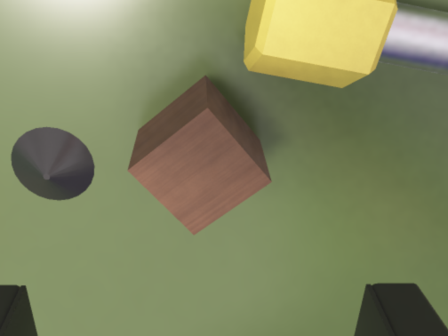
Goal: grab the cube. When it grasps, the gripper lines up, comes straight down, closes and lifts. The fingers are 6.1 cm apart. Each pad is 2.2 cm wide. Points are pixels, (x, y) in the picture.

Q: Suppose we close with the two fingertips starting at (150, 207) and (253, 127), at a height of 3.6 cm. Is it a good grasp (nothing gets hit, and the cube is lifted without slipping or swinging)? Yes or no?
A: Yes
